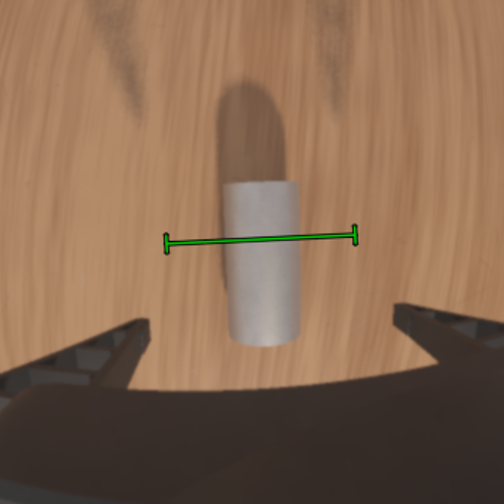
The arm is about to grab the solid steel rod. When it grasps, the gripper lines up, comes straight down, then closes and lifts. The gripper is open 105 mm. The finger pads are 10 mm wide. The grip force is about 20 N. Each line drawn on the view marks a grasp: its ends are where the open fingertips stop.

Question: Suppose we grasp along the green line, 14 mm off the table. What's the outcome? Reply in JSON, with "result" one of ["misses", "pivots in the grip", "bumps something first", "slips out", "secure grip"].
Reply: {"result": "secure grip"}
